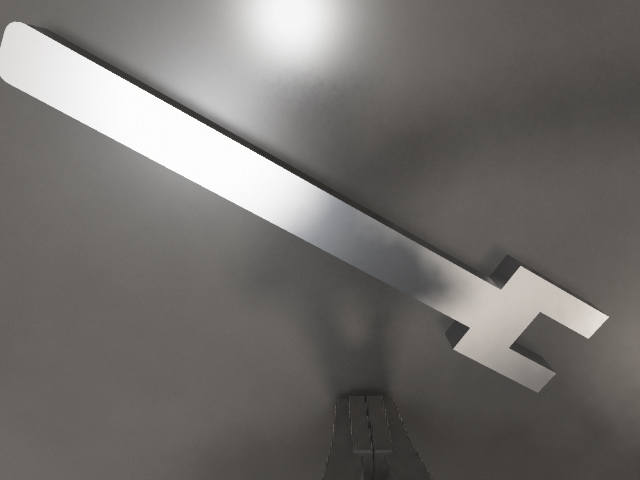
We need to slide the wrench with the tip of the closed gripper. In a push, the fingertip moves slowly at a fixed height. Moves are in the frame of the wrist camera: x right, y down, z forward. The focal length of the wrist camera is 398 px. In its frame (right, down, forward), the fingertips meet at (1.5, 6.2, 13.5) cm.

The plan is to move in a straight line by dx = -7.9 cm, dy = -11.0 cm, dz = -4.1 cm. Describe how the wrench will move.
It slides, and turns clockwise by about 10° (seen from above).

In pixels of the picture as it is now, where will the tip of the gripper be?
(51, 35)

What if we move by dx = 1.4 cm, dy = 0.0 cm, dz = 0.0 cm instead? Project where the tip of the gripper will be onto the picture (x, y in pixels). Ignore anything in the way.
(404, 421)
